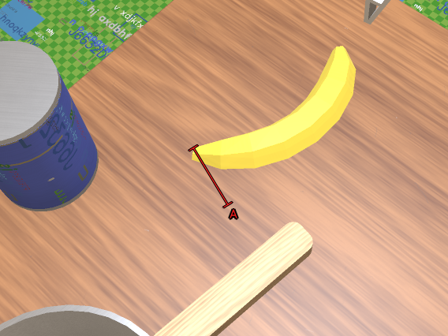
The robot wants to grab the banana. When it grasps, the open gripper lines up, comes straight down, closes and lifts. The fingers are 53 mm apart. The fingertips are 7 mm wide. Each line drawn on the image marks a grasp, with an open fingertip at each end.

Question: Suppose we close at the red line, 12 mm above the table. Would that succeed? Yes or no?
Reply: No
